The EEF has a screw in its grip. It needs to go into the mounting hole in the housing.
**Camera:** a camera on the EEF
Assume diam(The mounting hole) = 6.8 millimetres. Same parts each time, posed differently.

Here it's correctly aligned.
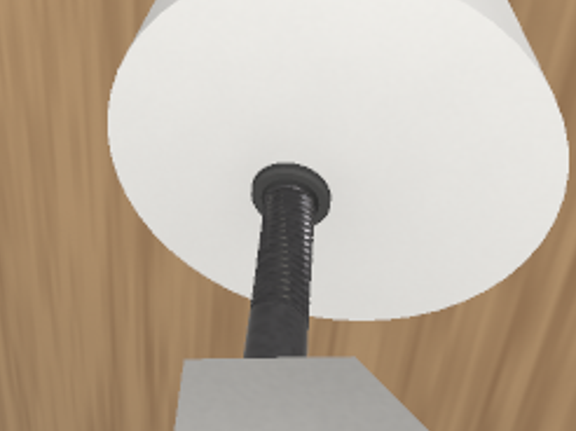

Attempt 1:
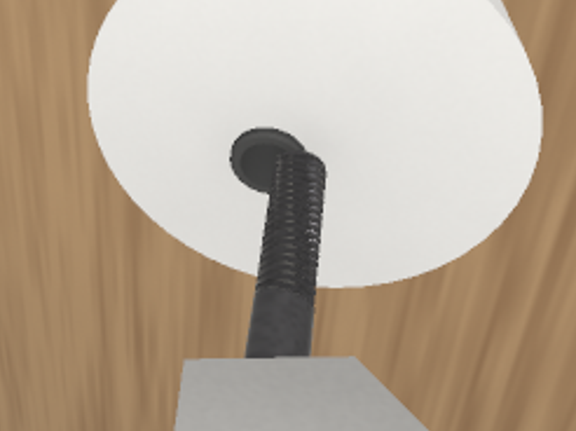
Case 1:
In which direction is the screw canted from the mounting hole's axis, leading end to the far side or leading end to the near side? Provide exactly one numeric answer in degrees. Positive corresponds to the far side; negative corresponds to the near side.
-12

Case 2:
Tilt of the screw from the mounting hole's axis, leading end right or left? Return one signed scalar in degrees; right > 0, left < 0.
+1

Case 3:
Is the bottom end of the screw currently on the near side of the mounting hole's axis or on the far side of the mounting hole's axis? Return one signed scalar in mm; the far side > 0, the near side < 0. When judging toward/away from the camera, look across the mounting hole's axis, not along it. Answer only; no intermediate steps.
-2.7

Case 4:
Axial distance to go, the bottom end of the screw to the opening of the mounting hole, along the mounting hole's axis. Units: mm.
2.1 mm

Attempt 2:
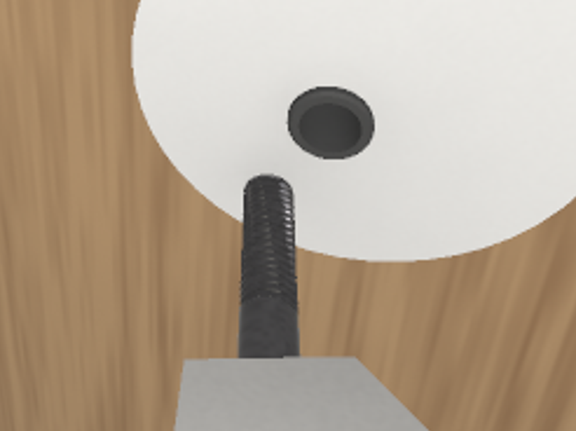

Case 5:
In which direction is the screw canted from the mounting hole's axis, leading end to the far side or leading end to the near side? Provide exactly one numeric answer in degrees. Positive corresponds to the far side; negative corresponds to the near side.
-2

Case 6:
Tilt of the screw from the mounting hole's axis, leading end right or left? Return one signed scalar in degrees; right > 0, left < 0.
-5

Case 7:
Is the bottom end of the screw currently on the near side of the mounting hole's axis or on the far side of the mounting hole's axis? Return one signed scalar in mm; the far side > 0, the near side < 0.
+10.2

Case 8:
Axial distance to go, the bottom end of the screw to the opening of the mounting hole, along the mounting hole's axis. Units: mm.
0.4 mm

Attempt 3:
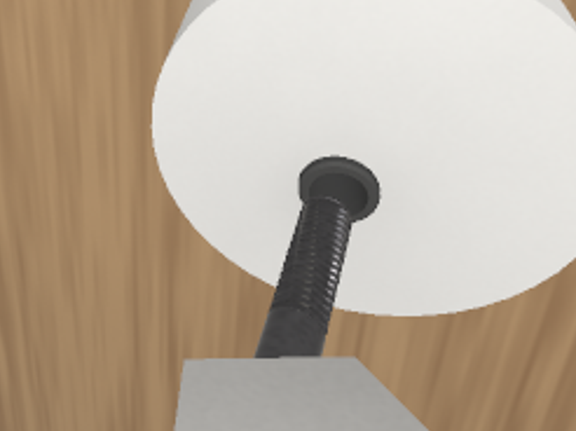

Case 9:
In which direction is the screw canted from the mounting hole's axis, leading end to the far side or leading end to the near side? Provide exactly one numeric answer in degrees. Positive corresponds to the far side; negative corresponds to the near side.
+2

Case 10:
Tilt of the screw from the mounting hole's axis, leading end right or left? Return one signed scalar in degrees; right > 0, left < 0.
+9

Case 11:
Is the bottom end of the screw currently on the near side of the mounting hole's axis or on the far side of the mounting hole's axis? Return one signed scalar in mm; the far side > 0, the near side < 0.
+1.2

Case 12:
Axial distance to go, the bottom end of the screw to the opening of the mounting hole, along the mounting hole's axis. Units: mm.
2.1 mm

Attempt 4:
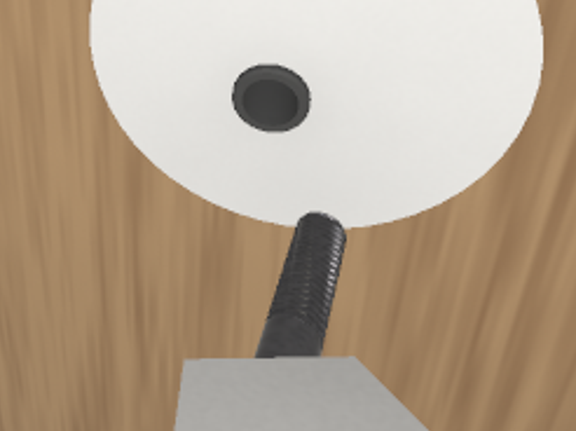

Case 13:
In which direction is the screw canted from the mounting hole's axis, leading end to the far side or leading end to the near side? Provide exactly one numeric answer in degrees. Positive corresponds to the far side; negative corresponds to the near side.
+6

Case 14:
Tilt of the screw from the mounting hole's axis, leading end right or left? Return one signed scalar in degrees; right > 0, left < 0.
+9

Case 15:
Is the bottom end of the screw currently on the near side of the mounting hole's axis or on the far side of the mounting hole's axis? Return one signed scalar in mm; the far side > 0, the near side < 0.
+13.8

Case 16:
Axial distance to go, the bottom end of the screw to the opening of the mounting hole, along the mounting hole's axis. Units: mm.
5.6 mm

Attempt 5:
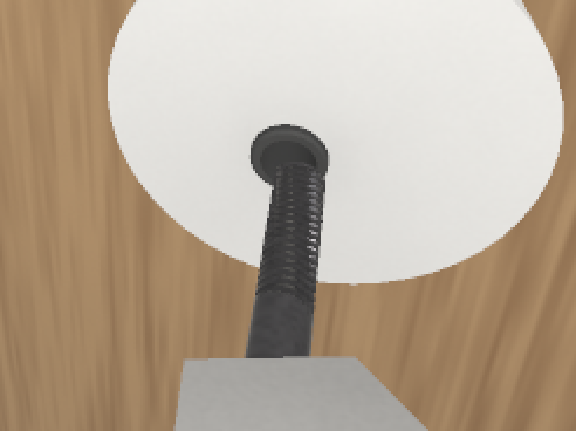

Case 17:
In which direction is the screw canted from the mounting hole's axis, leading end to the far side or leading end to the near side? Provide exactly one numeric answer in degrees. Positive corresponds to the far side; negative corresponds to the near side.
-8

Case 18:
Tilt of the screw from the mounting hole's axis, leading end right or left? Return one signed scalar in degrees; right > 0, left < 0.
+2

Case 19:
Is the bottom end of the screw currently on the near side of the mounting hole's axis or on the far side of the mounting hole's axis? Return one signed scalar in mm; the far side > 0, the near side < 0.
-0.6

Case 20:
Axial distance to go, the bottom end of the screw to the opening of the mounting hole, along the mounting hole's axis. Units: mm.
3.1 mm

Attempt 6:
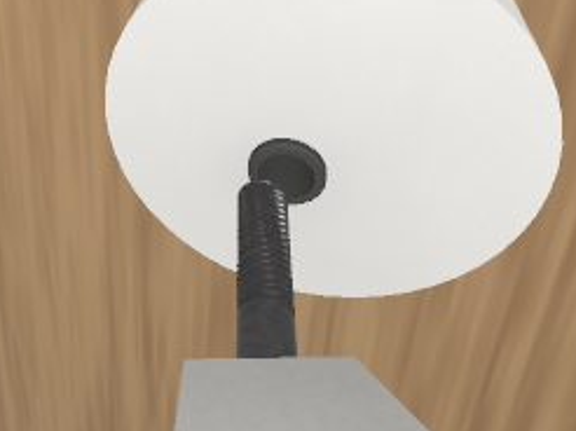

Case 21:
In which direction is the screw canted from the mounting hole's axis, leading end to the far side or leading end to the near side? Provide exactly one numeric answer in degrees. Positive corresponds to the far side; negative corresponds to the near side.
0

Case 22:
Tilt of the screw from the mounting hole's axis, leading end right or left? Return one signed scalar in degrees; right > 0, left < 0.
-7

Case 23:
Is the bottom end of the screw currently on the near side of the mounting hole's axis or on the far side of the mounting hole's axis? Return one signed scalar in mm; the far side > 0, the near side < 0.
+2.4

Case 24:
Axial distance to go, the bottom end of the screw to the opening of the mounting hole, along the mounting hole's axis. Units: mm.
1.7 mm

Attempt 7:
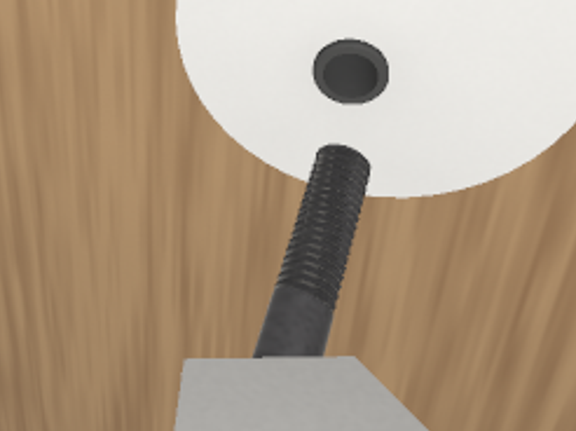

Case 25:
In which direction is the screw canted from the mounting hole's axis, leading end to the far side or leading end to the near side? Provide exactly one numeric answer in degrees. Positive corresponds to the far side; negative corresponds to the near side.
-16

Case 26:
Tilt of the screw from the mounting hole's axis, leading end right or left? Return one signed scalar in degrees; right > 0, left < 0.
+13

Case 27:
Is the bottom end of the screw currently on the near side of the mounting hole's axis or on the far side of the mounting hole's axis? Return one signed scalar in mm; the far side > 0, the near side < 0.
+1.1

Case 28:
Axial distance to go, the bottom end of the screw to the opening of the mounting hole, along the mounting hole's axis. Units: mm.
15.8 mm
